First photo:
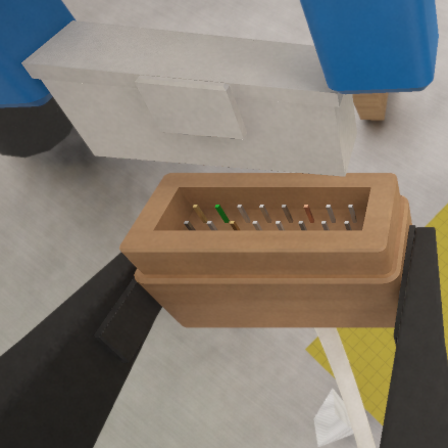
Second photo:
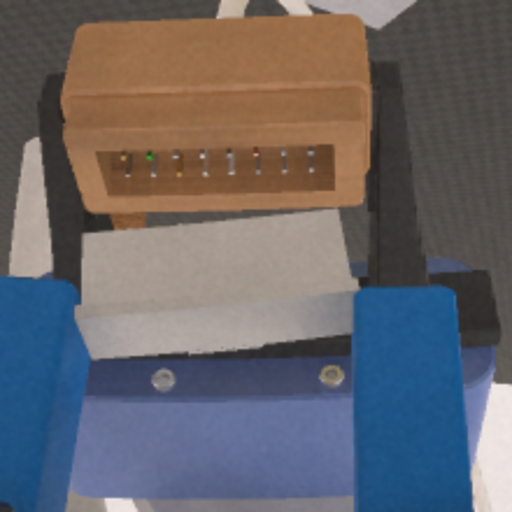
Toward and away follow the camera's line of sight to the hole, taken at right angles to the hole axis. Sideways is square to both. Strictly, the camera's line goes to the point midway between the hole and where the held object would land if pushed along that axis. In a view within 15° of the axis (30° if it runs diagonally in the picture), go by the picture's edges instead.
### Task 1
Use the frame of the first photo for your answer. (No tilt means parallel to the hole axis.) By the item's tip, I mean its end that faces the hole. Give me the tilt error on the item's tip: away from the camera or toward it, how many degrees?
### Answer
Away from the camera, 3°
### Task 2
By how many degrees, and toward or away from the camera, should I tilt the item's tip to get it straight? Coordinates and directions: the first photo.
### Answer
3 degrees, toward the camera.
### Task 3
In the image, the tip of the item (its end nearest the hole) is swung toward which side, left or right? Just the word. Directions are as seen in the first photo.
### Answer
left
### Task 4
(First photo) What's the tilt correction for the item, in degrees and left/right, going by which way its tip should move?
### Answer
5° right
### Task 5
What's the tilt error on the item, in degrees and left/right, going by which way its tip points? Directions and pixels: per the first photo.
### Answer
5° left
